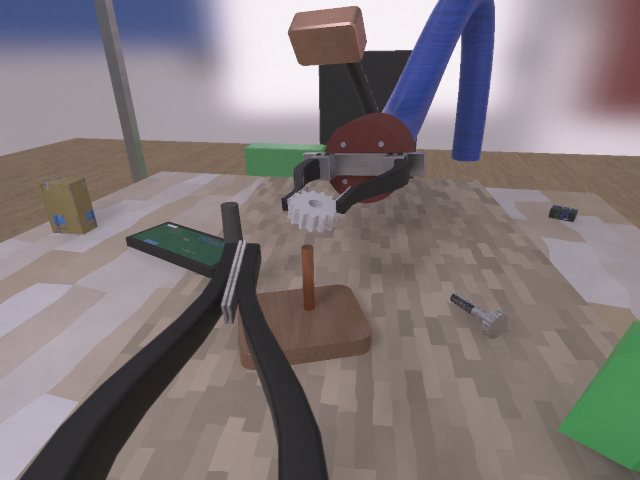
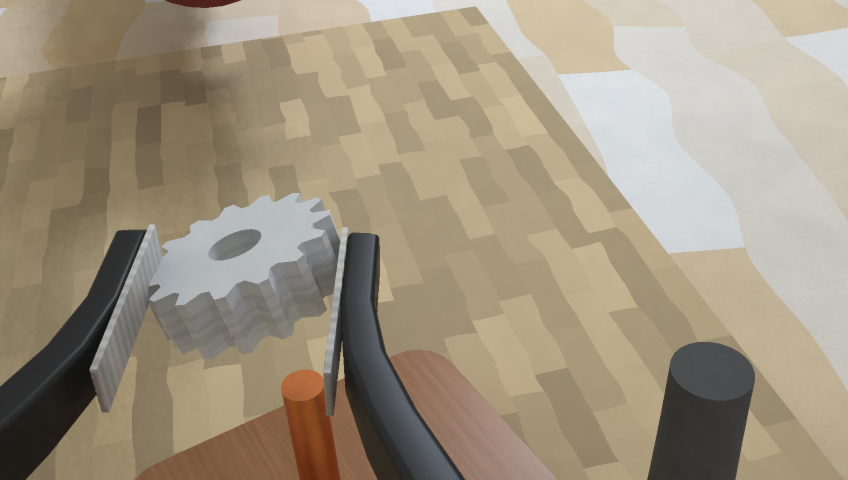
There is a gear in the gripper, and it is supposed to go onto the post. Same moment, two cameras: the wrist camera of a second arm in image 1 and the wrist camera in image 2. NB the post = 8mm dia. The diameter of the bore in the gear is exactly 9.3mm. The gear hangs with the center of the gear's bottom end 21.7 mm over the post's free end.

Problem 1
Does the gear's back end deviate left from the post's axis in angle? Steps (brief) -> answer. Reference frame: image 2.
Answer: Bottom at x=258, y=296
10 mm back along its center line: x=236, y=247
If it were straight, that would be at x=248, y=250
The difference has a component of 12.3 px left
At about 6.18 px/mm, that's 12.3 / 6.18 = 2.0 mm
Its back end leans asin(2.0 / 10) = 12° that way, so its bottom points right
Final answer: Yes

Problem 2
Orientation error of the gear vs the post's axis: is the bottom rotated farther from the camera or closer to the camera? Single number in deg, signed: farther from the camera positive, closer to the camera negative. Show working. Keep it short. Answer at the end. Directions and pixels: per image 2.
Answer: If it were straight, the gear would be seen about 51° from end-on
It's seen about 62° from end-on
Its back end leans 62 - 51 = 11° farther from the camera, so its bottom points closer to the camera
Final answer: -11

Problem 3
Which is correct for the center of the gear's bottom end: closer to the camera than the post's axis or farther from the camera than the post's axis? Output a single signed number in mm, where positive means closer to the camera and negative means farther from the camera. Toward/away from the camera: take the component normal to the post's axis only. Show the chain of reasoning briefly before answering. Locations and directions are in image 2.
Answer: Image 2: bottom at x=258, y=296, post at x=302, y=385
Image 1: bottom at x=313, y=217, post at x=307, y=247
Let g be the gap along the axis, d the offset away from image 2's camera, and s the offset to the right in image 2
s ≈ -4.5 mm
In image 2 it looks 16.2 mm out along the axis: 0.71 g + 0.71 d + 0.01 s = 16.2
In image 1 it looks 18.8 mm out along the axis: 0.9 g - 0.42 d + 0.06 s = 18.8
Solving: g = 21.7 mm, d = 1.2 mm
Final answer: -1.2
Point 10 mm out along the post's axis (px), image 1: x=306, y=233
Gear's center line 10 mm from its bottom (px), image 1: x=315, y=204
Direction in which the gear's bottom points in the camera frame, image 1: [-0.17, 0.79, 0.59]
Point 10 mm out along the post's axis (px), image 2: x=295, y=345
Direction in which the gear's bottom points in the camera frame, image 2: [0.29, 0.83, 0.47]
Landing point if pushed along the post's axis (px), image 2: x=277, y=385
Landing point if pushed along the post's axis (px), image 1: x=313, y=248
